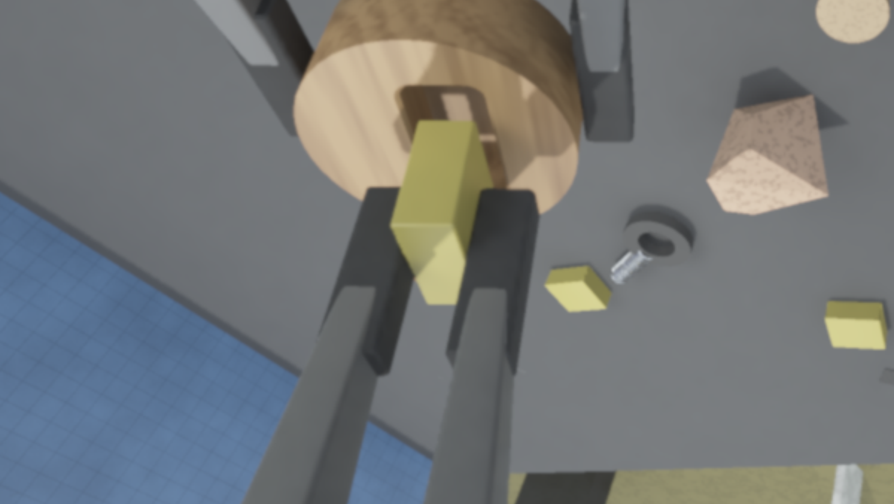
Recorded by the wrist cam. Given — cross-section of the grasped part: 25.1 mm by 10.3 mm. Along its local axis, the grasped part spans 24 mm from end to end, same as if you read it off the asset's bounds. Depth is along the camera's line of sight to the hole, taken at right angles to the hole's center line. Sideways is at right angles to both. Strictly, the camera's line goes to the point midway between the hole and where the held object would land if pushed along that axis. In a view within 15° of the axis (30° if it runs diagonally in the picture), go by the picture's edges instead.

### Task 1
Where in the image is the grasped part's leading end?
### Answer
(461, 165)
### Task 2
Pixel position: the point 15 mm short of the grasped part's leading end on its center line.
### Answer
(447, 227)
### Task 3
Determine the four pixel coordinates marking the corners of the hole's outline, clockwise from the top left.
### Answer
(394, 87), (481, 88), (508, 196), (434, 195)
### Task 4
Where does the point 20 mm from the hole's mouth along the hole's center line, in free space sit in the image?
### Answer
(435, 229)
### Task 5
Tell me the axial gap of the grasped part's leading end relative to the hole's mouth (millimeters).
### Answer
2.6
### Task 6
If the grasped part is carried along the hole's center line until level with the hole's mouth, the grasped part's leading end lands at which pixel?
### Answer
(463, 155)
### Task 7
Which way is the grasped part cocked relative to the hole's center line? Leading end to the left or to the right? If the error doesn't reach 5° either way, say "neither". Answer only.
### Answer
neither
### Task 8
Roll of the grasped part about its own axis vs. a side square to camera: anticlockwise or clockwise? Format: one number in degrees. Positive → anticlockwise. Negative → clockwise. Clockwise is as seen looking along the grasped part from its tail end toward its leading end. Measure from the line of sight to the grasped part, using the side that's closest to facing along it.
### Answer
19.2
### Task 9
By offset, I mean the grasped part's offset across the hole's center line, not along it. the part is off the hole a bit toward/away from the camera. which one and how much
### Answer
away, 2.1 mm
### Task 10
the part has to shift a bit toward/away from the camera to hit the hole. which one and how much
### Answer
toward, 2.1 mm
